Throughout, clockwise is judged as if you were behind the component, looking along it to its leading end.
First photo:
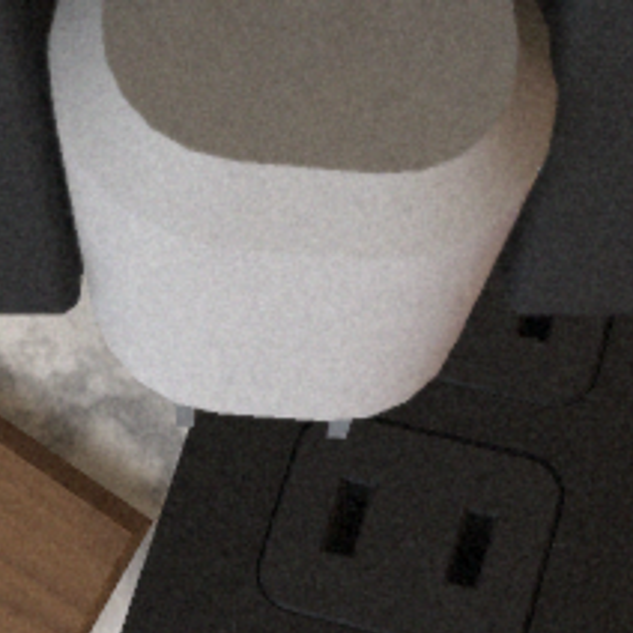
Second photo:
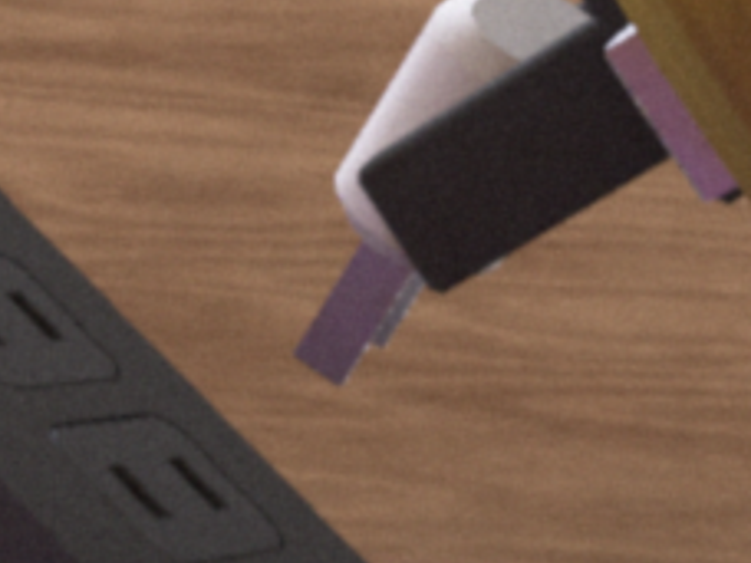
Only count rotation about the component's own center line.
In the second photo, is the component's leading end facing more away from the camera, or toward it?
Away
